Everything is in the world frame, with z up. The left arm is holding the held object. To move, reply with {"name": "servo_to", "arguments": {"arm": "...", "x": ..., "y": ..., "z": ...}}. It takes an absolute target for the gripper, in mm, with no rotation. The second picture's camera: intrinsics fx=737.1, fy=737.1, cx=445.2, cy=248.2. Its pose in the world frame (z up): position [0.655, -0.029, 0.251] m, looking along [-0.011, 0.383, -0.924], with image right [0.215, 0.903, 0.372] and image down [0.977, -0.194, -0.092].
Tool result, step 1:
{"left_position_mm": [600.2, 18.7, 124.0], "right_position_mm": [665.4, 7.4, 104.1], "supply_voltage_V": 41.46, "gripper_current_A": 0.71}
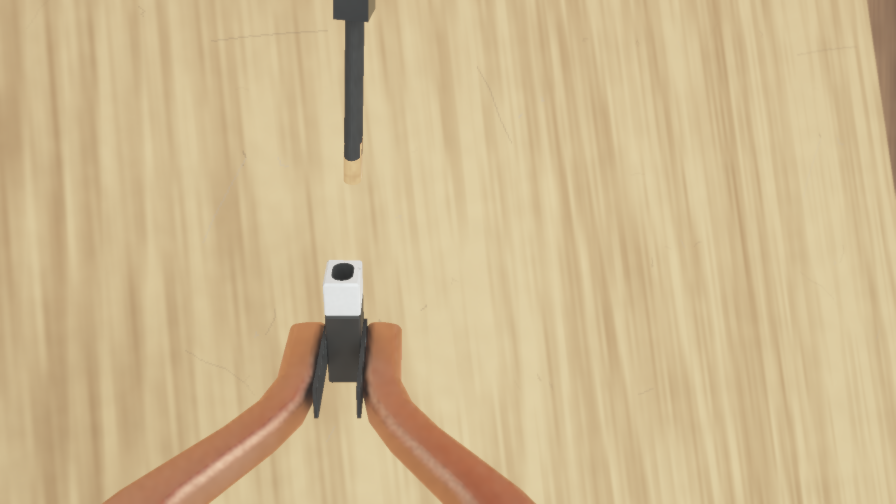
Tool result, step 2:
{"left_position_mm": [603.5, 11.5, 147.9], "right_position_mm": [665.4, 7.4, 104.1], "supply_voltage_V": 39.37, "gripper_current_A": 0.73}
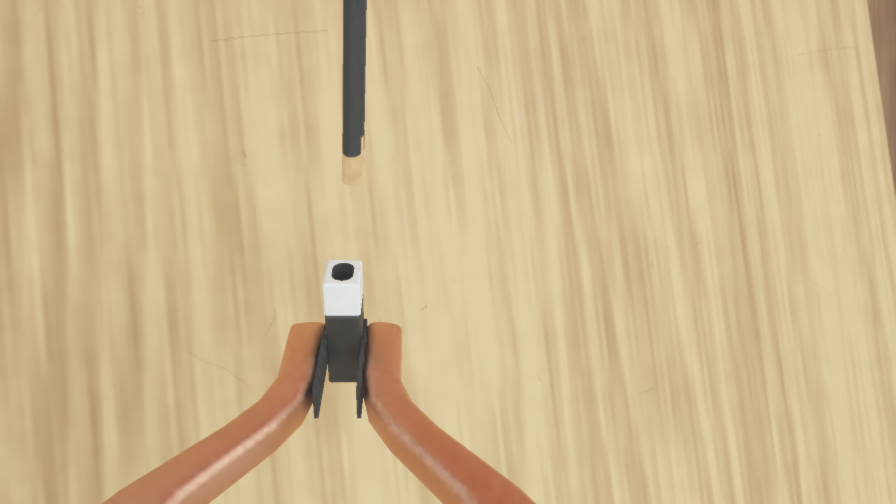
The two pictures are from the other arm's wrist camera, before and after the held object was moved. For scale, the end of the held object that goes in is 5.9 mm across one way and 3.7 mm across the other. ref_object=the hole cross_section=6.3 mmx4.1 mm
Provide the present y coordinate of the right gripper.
7.4

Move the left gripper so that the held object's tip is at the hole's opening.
{"name": "servo_to", "arguments": {"arm": "left", "x": 619.2, "y": 8.2, "z": 139.5}}

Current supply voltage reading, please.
39.37 V
